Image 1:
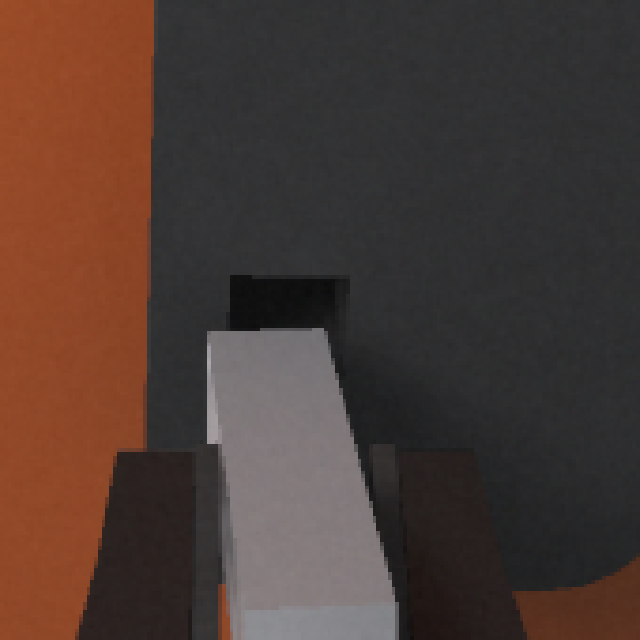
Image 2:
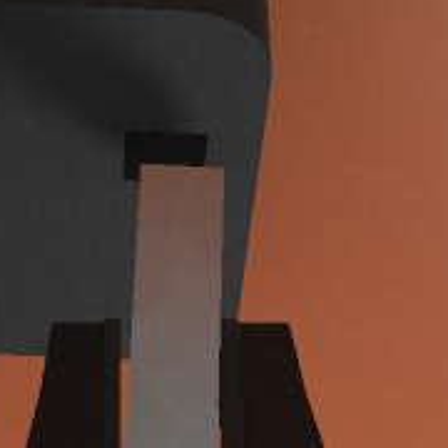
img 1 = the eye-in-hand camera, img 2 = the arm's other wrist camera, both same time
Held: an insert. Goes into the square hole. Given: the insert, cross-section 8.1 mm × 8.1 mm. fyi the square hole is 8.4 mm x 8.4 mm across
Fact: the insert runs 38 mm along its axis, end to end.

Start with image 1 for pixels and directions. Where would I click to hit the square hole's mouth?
[287, 327]
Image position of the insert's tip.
[265, 387]
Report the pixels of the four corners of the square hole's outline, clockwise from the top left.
[230, 275], [350, 276], [344, 378], [226, 377]
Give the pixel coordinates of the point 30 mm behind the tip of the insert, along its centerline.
[307, 604]
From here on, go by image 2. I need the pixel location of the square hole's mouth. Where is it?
[164, 157]
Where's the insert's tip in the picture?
[181, 181]
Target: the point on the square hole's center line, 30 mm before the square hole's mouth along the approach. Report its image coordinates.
[162, 440]
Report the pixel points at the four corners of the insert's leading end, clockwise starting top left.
[141, 163], [224, 168], [221, 199], [141, 194]
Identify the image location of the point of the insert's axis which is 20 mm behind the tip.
[173, 389]
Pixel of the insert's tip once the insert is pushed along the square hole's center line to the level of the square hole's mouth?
[181, 147]
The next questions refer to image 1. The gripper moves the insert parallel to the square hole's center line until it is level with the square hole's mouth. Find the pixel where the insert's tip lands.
[263, 349]
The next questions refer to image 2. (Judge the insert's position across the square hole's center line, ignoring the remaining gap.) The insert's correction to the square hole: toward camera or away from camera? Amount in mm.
Away from camera, 1.8 mm.
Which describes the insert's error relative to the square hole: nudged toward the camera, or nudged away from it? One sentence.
It's nudged toward the camera.
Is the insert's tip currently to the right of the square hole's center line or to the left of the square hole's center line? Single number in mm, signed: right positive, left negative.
1.7
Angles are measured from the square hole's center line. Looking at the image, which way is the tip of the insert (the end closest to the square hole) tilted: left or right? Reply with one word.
right
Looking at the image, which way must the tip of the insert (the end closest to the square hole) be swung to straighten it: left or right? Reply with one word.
left
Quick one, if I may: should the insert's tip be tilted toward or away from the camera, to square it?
Away
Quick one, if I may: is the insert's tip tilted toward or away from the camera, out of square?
Toward
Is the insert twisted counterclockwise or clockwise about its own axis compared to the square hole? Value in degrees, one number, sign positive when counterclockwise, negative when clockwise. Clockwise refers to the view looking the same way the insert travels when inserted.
2
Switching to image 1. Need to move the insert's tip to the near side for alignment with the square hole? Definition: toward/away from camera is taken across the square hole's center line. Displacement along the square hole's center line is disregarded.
yes
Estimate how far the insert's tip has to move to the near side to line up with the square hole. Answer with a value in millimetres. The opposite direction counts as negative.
1.7
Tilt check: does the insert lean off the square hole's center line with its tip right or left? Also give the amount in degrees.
left, 3°
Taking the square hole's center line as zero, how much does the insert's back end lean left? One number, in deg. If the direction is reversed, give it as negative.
-3
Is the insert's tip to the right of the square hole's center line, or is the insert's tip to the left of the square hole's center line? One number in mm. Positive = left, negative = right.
1.8
